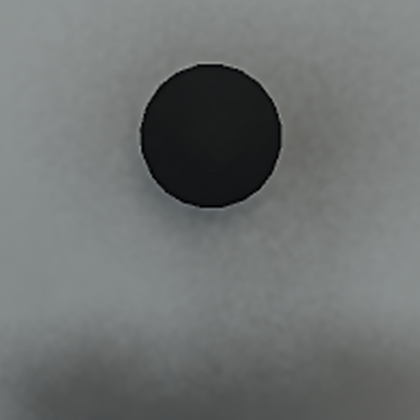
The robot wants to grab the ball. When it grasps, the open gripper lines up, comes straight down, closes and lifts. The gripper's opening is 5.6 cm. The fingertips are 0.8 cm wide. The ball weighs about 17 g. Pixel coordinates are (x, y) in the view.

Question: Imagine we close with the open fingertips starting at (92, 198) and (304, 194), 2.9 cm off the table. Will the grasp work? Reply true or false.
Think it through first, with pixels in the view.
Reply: Way in: clear.
The fingers overlap it by 0.7 cm from their tips.
They meet a corner or a slope.
That's too steep for friction to hold.
Answer: false
